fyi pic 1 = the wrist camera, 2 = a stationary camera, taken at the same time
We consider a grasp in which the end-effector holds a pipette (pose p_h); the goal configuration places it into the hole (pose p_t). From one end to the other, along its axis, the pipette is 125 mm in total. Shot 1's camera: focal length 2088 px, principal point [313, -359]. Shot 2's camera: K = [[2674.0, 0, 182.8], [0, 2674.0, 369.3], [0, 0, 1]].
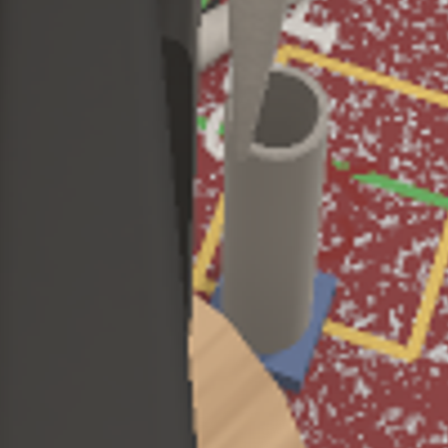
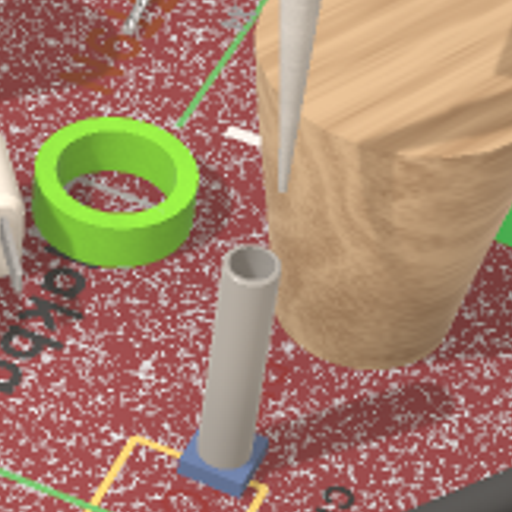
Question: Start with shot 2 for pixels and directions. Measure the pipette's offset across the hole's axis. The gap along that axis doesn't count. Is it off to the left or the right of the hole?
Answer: right
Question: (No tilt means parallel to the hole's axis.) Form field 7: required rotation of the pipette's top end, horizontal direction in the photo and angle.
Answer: Right, 3°
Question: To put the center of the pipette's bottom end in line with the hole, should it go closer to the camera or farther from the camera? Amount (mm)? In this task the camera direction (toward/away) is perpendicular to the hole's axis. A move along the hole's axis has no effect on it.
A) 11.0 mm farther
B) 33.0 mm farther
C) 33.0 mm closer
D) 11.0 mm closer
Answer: D
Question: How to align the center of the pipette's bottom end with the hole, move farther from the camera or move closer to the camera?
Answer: closer
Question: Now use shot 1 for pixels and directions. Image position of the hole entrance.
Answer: [277, 110]
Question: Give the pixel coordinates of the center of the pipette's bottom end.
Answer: [239, 155]
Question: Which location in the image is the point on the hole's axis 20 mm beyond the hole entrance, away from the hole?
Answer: [282, 19]
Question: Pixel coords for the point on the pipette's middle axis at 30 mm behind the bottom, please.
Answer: [257, 8]
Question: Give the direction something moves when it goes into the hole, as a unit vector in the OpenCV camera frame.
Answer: [-0.04, 0.64, 0.76]
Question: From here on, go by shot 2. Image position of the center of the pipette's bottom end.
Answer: [282, 190]
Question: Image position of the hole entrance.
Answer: [252, 263]
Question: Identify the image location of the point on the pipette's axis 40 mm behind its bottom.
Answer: [297, 34]
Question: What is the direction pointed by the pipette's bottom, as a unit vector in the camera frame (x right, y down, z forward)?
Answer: [-0.04, 0.69, 0.73]
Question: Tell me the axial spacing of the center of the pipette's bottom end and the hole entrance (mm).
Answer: 10.7 mm
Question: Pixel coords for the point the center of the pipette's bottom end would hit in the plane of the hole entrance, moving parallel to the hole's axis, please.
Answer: [276, 229]
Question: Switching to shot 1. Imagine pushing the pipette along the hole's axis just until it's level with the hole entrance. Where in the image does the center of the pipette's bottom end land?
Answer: [238, 200]
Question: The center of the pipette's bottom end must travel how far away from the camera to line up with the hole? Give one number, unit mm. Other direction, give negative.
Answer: 10.9
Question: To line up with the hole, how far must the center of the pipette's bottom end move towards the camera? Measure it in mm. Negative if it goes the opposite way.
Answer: -10.9
